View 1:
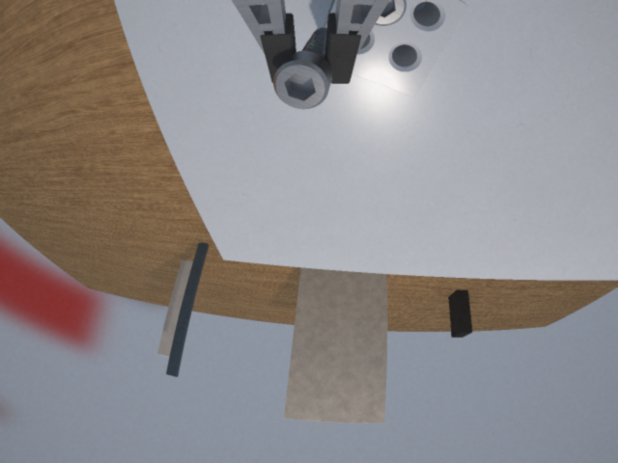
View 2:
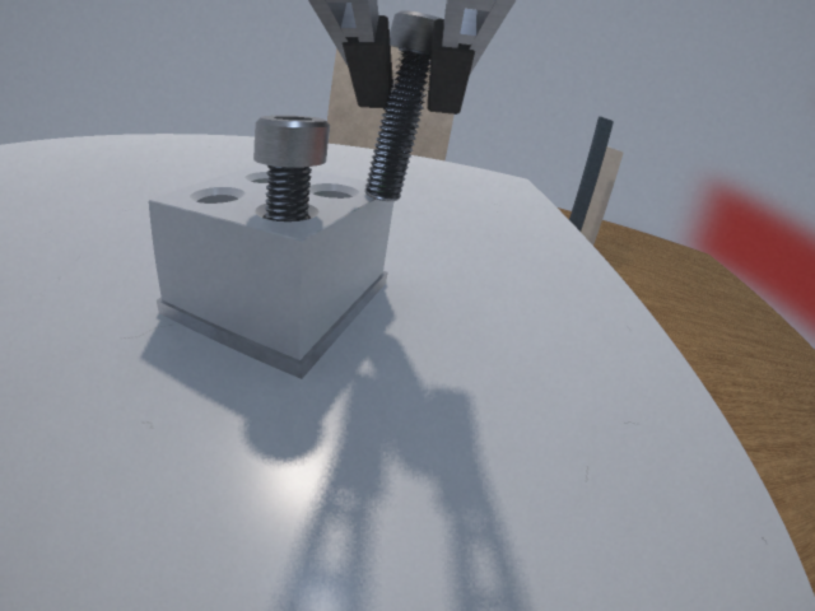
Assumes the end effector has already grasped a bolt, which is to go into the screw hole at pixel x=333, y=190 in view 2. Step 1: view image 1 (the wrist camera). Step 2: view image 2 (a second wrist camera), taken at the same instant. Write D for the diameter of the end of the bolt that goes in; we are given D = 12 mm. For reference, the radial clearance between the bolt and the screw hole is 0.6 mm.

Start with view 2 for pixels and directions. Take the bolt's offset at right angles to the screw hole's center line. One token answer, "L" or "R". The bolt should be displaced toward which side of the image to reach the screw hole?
L
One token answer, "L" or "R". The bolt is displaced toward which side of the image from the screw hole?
R
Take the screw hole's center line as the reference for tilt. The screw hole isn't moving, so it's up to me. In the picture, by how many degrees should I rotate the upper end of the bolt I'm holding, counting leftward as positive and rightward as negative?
4°
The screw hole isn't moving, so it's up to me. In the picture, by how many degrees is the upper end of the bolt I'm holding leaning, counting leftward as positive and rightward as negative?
-4°
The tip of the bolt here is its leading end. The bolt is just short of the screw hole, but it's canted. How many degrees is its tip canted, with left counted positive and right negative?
+4°
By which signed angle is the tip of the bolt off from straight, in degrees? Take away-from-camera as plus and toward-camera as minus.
+4°
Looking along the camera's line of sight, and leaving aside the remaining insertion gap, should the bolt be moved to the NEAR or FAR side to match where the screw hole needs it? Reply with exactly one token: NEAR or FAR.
FAR
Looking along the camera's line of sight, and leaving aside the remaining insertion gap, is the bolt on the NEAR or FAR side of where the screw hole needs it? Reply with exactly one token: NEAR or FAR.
NEAR
